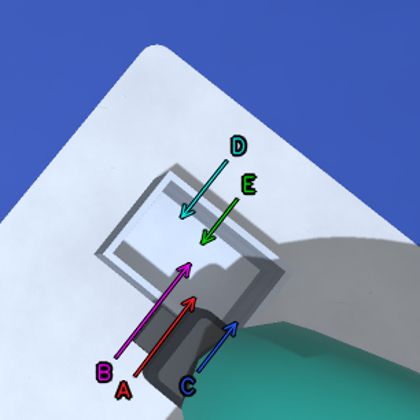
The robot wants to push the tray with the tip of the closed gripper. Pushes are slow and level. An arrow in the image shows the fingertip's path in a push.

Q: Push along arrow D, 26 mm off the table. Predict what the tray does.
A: It slides, and turns counterclockwise by about 10° (seen from above).
